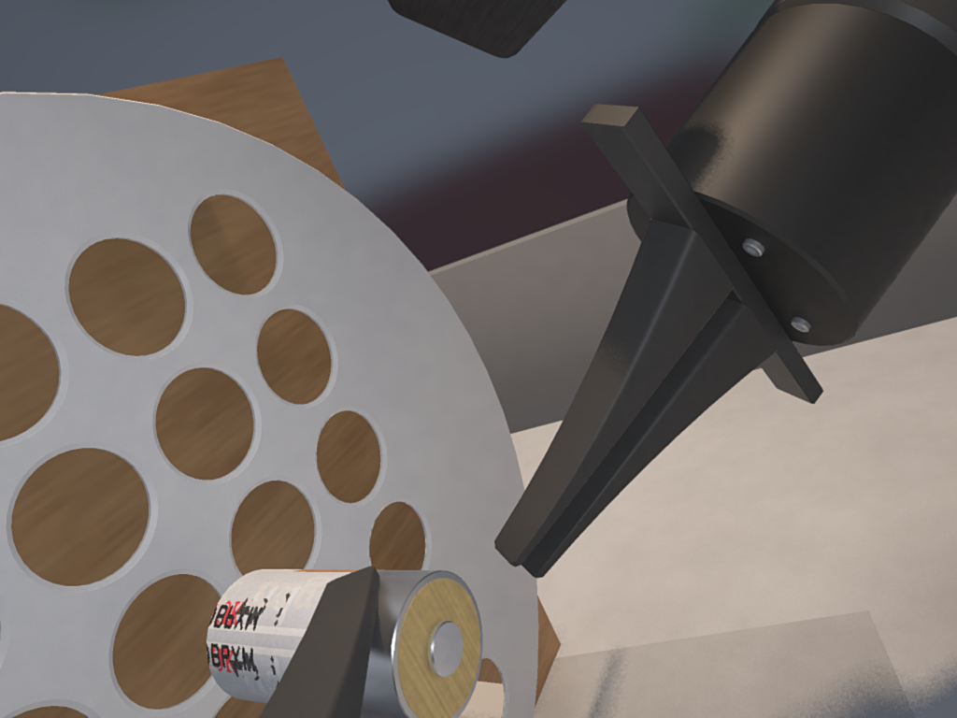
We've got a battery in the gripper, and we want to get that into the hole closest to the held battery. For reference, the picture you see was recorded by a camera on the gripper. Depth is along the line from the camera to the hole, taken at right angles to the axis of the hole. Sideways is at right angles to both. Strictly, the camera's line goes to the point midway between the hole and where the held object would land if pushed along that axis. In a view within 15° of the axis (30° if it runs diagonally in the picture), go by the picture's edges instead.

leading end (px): (258, 632)
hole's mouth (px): (177, 639)
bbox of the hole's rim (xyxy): [114, 574, 230, 710]
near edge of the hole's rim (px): (117, 634)
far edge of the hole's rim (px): (229, 644)
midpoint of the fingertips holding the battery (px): (388, 633)
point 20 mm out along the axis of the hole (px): (231, 645)
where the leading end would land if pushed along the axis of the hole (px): (195, 626)
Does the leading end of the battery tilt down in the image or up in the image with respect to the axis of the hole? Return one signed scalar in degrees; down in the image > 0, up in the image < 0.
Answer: 0
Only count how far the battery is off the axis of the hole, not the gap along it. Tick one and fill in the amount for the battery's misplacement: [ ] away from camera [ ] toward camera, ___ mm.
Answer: Away from camera, 3.8 mm
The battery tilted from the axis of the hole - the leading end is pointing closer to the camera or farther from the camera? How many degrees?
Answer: 0°
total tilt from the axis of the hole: 0°
